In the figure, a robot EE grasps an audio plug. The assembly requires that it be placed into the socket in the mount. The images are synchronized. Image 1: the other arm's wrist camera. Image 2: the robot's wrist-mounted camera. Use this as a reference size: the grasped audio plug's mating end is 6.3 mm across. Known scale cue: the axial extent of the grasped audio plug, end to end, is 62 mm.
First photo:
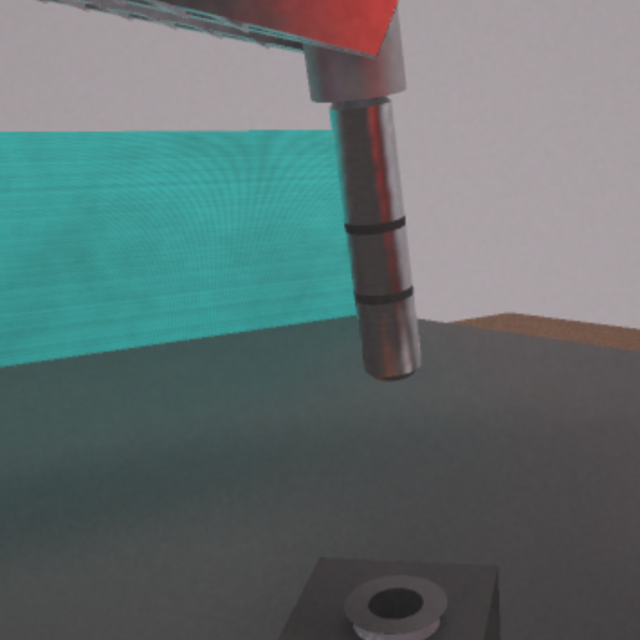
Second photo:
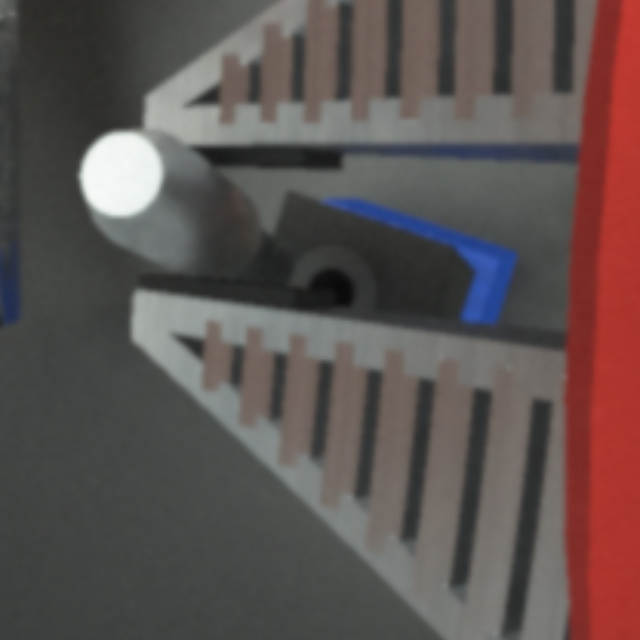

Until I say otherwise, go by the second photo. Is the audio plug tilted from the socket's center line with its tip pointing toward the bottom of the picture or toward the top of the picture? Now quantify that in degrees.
0°

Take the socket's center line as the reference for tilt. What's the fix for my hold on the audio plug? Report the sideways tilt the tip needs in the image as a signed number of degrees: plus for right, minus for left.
3°

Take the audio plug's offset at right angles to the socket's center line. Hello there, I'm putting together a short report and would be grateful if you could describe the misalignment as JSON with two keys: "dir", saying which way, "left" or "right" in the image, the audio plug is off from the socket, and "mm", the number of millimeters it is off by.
{"dir": "left", "mm": 2}

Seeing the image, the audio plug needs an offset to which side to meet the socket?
The right
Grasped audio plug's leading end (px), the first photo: (393,373)
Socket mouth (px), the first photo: (395,603)
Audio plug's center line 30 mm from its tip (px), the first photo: (358,94)
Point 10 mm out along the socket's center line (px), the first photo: (390,529)
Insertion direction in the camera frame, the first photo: [0.07, 0.94, 0.34]
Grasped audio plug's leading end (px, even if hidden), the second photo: (268,268)
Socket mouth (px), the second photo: (330,293)
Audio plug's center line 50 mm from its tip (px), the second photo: (160,199)
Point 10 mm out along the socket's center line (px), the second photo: (316,285)
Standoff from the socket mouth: 29 mm
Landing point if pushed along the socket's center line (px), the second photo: (318,291)
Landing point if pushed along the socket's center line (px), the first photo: (410,602)

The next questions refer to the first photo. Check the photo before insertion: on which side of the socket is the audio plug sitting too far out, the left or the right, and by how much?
The right, 2 mm

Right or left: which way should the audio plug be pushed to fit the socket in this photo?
It should be pushed to the left.
